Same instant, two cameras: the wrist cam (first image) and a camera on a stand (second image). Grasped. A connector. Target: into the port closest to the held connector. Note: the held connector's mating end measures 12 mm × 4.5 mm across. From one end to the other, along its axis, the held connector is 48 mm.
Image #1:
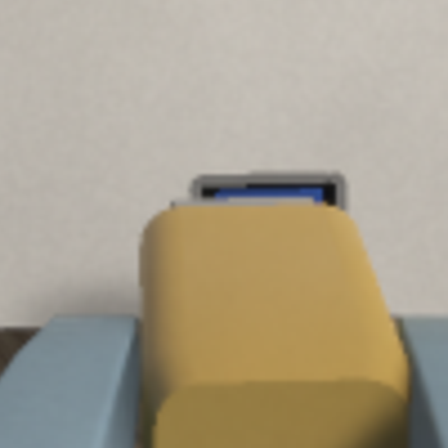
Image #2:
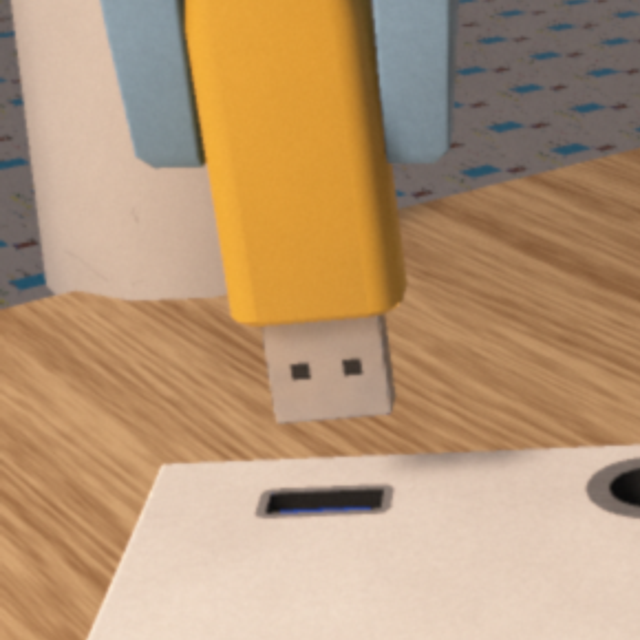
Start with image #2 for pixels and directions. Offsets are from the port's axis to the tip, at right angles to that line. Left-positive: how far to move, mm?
1.9 mm
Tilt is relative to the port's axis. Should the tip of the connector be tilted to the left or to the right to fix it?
The tip should be tilted to the left.
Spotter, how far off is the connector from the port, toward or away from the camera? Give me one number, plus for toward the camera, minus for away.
+2.6 mm
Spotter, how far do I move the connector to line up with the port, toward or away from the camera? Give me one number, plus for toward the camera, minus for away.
-2.6 mm
